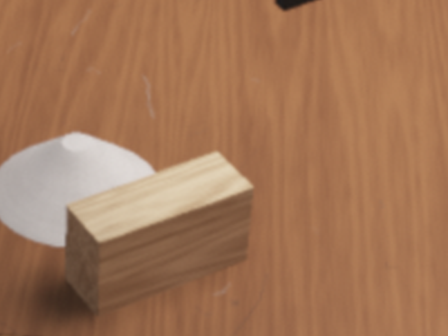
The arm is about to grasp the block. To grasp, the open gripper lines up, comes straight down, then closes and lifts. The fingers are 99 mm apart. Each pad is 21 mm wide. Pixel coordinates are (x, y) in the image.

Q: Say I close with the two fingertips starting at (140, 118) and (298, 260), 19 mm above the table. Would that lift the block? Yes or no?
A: Yes
